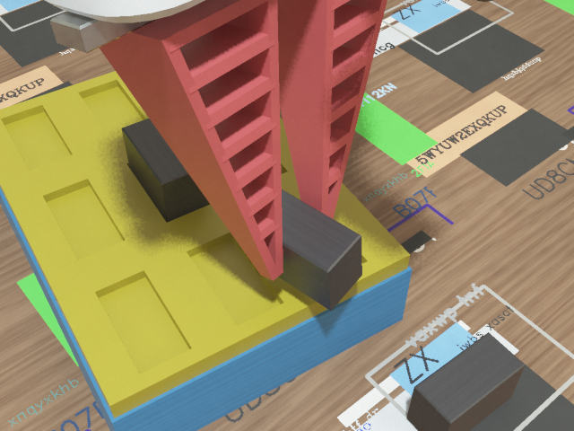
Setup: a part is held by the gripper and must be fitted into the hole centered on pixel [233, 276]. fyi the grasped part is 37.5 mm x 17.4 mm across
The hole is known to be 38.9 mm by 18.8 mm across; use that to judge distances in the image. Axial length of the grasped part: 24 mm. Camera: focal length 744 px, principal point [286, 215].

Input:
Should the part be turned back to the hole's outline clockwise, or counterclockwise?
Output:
clockwise
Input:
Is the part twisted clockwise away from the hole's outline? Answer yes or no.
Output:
No
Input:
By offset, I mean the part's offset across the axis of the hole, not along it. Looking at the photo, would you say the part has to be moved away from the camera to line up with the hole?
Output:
Yes
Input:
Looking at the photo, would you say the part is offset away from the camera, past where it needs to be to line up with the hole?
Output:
No
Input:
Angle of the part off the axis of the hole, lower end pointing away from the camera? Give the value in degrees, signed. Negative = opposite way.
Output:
5
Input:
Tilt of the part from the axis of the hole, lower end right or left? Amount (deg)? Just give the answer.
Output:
Right, 5 degrees
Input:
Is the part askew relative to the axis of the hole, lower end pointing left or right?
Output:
Right
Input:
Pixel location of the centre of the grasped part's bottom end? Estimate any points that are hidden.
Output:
[303, 266]
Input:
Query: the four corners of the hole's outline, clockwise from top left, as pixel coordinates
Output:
[186, 251], [230, 231], [284, 302], [236, 326]
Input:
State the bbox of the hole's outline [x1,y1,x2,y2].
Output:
[186, 231, 284, 326]
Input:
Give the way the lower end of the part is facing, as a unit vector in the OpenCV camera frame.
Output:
[0.09, 0.61, 0.79]
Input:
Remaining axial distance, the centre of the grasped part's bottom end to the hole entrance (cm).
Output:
1.1 cm
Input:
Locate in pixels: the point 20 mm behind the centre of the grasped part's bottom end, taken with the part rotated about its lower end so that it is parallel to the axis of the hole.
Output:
[304, 227]
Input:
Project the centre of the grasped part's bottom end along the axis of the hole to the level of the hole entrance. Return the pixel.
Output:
[302, 286]
